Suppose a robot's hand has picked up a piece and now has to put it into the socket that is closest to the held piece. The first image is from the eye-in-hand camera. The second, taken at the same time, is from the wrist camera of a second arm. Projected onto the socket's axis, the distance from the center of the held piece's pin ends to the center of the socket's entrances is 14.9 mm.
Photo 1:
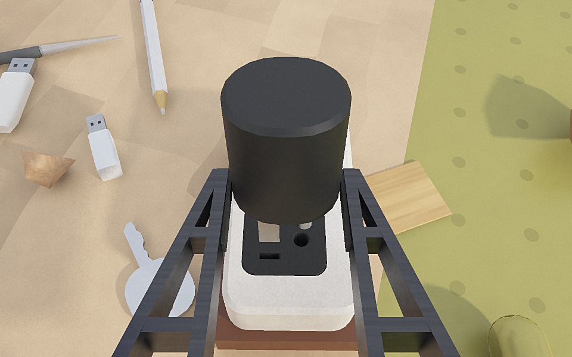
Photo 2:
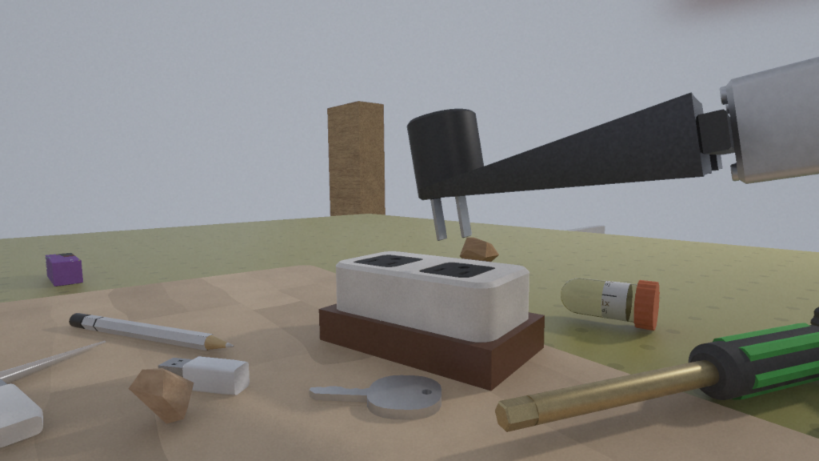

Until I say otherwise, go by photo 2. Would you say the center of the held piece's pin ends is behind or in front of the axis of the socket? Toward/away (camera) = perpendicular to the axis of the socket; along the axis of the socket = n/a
In front
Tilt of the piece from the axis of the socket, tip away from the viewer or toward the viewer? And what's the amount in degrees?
Toward, 3 degrees
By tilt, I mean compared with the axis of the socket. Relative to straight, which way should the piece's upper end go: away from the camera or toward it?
Its upper end should go toward the camera.
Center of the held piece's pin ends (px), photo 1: (285, 224)
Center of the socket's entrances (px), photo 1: (284, 238)
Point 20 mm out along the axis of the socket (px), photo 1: (286, 212)
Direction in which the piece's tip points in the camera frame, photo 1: [0.00, 0.66, 0.75]
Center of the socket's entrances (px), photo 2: (457, 269)
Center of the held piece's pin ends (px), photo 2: (460, 236)
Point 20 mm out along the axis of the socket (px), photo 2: (457, 225)
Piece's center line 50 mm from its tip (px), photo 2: (442, 125)
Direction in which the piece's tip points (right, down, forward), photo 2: [0.16, 0.99, 0.04]
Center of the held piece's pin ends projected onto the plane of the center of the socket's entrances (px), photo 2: (460, 269)
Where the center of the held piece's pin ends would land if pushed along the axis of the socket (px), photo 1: (284, 242)
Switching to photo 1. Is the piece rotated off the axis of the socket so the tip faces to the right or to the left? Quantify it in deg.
Right, 3 degrees
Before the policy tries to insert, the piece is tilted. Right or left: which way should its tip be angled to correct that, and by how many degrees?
Left, 3 degrees
